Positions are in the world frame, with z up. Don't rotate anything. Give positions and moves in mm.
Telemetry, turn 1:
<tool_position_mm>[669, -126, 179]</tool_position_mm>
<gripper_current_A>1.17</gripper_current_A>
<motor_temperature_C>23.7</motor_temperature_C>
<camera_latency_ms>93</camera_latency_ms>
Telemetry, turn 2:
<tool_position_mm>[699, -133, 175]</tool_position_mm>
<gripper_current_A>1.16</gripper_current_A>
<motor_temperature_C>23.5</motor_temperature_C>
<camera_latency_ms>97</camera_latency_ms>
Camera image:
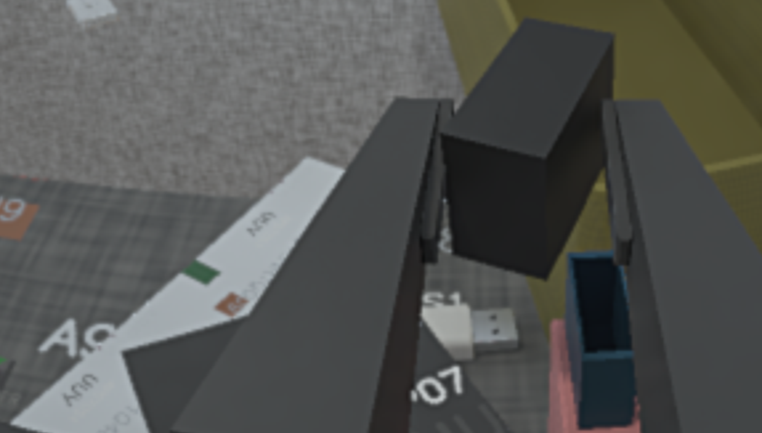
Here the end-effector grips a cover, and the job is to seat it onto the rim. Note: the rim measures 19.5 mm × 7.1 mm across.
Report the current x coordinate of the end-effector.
699
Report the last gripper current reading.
1.16 A
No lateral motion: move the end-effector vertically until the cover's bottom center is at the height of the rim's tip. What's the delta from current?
[0, 0, -14]
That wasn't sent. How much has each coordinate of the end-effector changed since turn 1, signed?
[30, -7, -4]
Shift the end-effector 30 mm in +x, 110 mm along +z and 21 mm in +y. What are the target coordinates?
[729, -112, 285]
